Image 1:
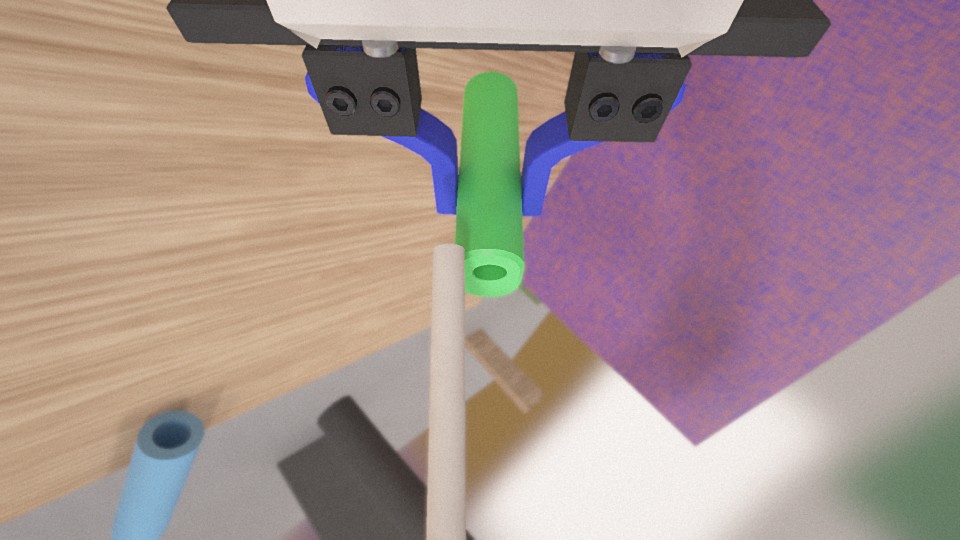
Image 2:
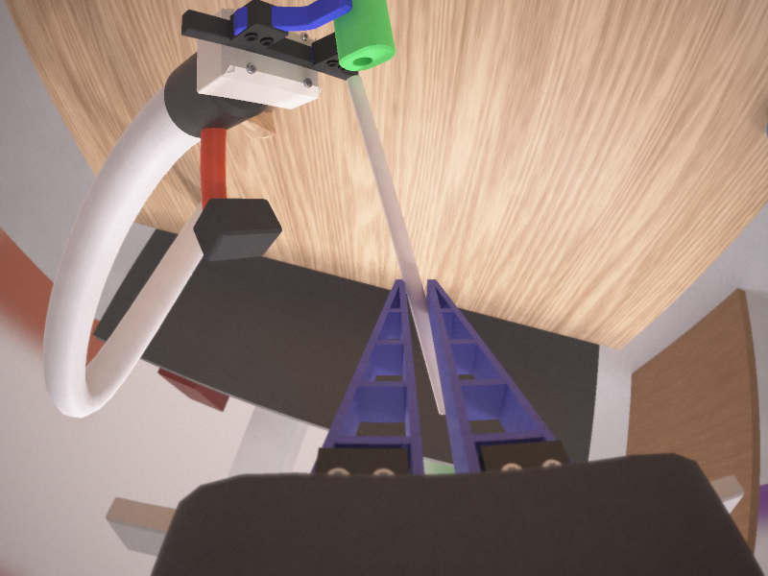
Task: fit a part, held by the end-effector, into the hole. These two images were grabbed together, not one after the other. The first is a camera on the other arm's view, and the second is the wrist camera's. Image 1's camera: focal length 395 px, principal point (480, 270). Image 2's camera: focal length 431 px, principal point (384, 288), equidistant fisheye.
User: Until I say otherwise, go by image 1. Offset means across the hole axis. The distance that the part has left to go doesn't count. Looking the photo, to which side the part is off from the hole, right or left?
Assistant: Left
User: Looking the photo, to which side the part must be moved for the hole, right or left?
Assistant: Right
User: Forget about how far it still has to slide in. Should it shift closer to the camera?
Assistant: No
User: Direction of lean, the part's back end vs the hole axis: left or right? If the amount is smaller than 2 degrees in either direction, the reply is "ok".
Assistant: Right
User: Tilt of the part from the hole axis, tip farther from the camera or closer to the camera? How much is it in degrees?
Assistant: Closer, 10 degrees
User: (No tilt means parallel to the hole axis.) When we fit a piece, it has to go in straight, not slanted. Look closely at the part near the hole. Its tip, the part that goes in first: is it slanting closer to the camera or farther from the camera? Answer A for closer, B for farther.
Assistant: A
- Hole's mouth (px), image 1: (489, 273)
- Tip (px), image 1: (448, 249)
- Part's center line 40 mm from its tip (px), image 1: (446, 471)
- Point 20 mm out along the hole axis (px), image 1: (488, 360)
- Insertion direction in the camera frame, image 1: [0.02, -0.88, 0.48]
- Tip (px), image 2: (353, 79)
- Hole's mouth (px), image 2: (362, 61)
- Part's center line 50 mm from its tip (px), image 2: (386, 190)
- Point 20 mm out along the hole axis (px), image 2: (369, 109)
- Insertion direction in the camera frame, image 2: [-0.15, -0.99, -0.08]
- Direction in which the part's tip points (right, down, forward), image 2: [-0.26, -0.96, 0.06]
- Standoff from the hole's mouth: 1 mm
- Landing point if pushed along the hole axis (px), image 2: (353, 77)
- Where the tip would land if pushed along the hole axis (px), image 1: (449, 245)
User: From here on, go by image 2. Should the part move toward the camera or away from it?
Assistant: toward
